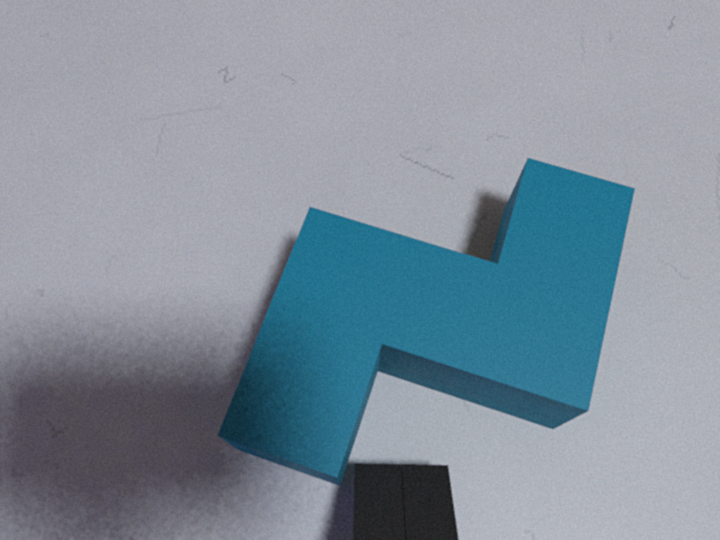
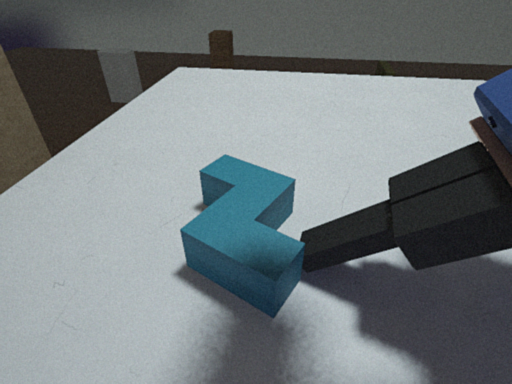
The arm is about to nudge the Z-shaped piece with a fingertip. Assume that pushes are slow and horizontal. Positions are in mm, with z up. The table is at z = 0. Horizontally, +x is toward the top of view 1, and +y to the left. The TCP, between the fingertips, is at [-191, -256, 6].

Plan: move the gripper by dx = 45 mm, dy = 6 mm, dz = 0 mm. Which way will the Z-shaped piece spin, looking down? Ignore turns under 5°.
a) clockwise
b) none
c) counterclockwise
a
